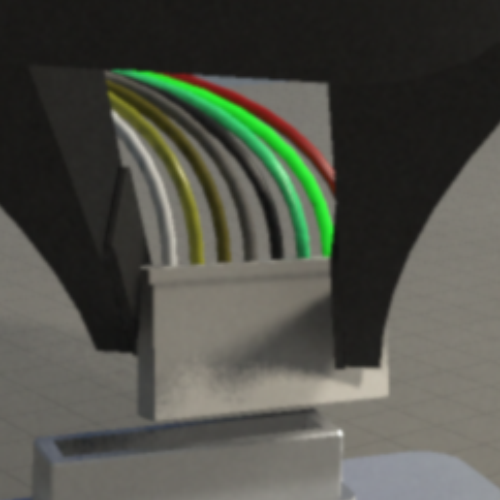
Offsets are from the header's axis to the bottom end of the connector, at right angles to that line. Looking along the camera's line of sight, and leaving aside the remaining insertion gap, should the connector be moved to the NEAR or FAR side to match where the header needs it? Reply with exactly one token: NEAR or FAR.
NEAR
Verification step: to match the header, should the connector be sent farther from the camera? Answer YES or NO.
NO
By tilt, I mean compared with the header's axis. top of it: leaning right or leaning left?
left
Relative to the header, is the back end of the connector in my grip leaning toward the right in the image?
No
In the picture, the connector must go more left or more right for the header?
More left
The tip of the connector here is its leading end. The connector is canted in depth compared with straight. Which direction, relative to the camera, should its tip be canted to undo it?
Away from the camera
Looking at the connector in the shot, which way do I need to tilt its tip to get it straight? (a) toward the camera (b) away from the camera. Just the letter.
b
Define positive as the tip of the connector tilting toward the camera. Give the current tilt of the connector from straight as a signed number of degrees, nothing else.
9
